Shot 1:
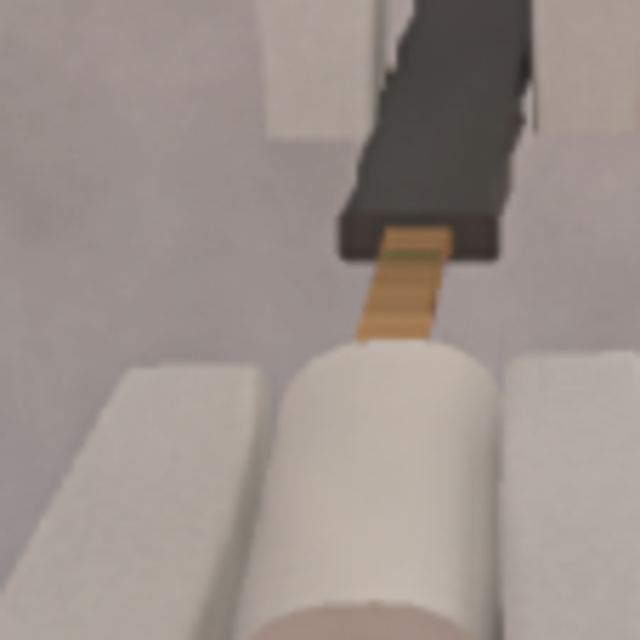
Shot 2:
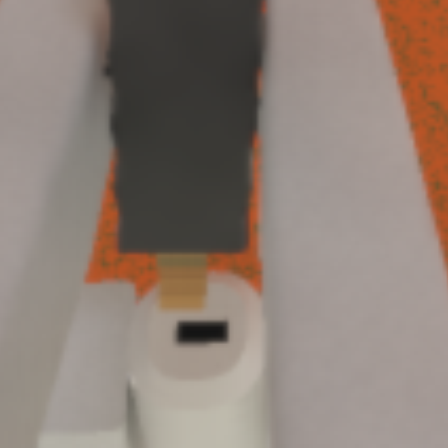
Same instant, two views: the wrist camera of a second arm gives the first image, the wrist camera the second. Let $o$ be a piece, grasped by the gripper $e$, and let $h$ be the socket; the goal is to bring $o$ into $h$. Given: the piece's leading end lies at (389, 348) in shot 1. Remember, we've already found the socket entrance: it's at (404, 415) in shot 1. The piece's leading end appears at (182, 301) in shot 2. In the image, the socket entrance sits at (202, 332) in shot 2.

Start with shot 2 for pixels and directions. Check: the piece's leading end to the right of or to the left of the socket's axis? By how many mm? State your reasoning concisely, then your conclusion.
Tip at (182, 301), socket at (202, 332)
Gap along the axis ≈ 7.9 mm
Pushed straight in, it lands at (186, 334)
Its miss has a component of 15.4 px to the left
Scale that way ≈ 10.06 px/mm
Offset = 15.4 / 10.06 = 1.5 mm
Answer: Left, 1.5 mm

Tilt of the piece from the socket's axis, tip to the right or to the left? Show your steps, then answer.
Tip at (182, 301)
50 mm back along its center line: (186, 32)
If it were straight, that would be at (142, 32)
The difference has a component of 44.1 px to the right
At about 13.19 px/mm, that's 44.1 / 13.19 = 3.3 mm
Its tail end leans asin(3.3 / 50) = 4° that way, so its tip points to the left
Answer: Left

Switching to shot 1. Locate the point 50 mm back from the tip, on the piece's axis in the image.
(468, 49)

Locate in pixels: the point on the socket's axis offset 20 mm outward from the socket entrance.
(422, 262)

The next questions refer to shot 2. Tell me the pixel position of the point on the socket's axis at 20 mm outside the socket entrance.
(190, 245)

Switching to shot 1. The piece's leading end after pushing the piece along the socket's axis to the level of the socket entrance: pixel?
(380, 414)
